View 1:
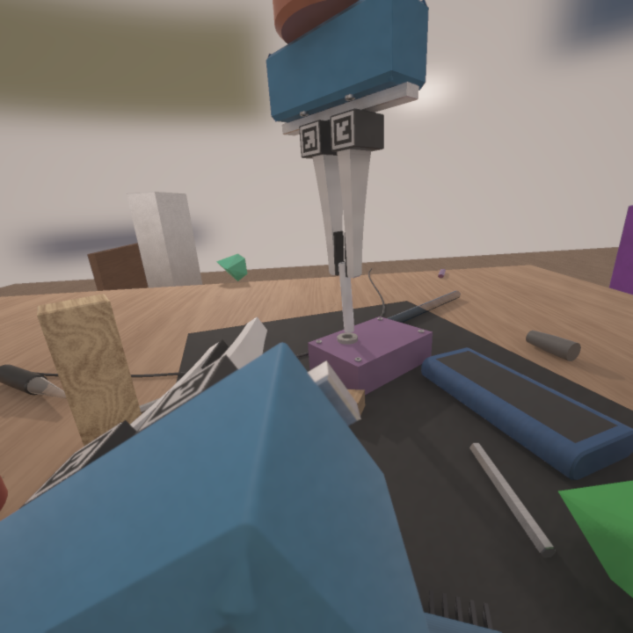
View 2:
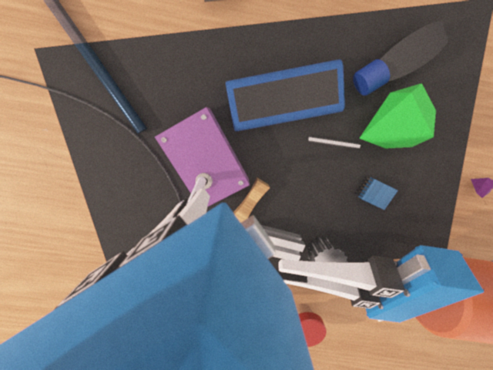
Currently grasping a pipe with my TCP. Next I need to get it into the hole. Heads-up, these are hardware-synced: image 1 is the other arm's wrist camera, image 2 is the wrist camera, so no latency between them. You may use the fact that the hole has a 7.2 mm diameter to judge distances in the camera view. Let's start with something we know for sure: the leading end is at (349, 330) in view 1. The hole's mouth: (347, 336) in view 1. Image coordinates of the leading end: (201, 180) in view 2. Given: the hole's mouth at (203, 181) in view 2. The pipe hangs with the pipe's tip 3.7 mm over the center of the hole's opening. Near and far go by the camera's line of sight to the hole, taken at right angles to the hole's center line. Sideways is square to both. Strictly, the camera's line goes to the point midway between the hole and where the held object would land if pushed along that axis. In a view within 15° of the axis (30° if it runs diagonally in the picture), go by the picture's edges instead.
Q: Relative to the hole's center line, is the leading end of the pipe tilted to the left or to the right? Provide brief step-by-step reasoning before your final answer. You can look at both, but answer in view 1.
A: Leading end at (349, 330)
30 mm back along its center line: (346, 288)
If it were straight, that would be at (348, 287)
The difference has a component of 2.1 px to the left
At about 1.54 px/mm, that's 2.1 / 1.54 = 1.4 mm
Its back end leans asin(1.4 / 30) = 3° that way, so its leading end points to the right
=> Right
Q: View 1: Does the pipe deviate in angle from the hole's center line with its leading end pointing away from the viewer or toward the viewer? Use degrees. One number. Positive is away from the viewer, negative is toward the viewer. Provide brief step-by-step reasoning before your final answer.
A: If it were straight, the pipe would be seen about 68° from end-on
It's seen about 65° from end-on
Its back end leans 68 - 65 = 3° toward the viewer, so its leading end points away from the viewer
=> 3
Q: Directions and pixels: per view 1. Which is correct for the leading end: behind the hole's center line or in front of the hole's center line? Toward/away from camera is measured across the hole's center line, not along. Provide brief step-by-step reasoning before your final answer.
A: View 1: leading end at (349, 330), hole at (347, 336)
View 2: leading end at (201, 180), hole at (203, 181)
Let g be the gap along the axis, d the offset away from view 1's camera, and s the offset to the right in view 1
s ≈ 1.5 mm
In view 1 it looks 3.9 mm out along the axis: 0.92 g + 0.39 d = 3.9
In view 2 it looks -1.7 mm across the axis (right is positive): -0.96 d - 0.29 s = -1.7
Solving: g = 3.7 mm, d = 1.3 mm
=> Behind
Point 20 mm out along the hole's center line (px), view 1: (346, 308)
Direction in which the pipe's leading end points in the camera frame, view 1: [0.11, 0.92, 0.37]
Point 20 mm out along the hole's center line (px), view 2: (199, 188)
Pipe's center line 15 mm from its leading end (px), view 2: (199, 187)
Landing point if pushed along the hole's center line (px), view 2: (202, 179)
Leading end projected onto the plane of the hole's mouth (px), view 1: (349, 335)
